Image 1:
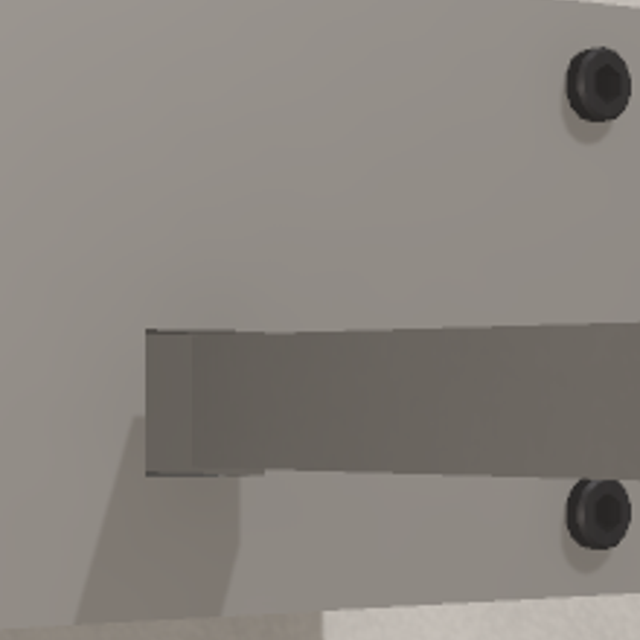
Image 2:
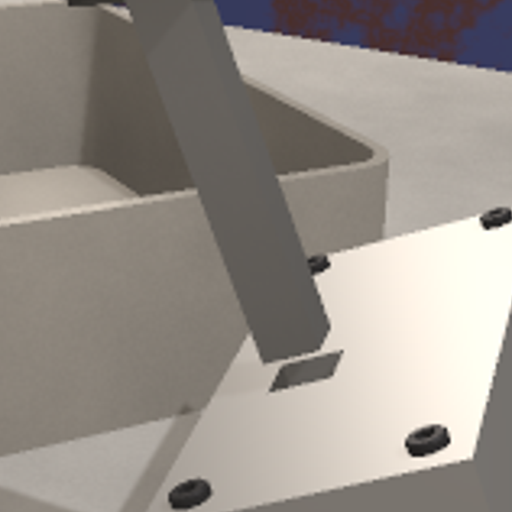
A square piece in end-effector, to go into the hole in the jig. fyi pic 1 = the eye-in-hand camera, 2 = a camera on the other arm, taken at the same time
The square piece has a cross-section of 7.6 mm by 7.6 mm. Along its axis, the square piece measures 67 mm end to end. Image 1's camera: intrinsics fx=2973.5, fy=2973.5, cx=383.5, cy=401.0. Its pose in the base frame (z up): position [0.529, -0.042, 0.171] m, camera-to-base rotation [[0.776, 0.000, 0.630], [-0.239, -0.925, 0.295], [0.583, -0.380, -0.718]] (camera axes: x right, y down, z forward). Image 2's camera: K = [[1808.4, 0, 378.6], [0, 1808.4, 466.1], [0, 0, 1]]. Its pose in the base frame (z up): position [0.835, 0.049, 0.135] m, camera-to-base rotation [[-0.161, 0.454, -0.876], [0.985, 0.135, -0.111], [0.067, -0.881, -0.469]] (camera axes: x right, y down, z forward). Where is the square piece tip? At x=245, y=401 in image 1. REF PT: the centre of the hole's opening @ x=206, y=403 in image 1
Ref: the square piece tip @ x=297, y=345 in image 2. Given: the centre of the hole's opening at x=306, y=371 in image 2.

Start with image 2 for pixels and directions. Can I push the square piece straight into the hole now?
Yes. It's lined up and straight, so push it straight in.
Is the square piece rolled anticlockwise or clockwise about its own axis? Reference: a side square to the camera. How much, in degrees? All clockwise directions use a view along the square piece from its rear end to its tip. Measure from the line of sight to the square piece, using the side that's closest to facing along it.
19 deg clockwise
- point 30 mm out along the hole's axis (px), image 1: x=546, y=403
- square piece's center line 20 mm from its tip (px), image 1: x=469, y=401
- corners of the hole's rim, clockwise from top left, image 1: x=145, y=329, x=264, y=331, x=264, y=475, x=145, y=477
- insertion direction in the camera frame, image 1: [-0.63, 0.00, 0.78]
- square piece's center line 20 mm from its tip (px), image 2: x=242, y=197
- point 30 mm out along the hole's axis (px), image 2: x=224, y=148
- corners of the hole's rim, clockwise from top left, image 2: x=281, y=364, x=344, y=349, x=332, y=377, x=267, y=393
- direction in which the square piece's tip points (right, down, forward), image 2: [0.31, 0.87, 0.39]
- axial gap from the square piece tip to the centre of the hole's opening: 3.6 mm
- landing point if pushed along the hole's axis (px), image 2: x=306, y=371
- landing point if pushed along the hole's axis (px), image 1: x=209, y=401
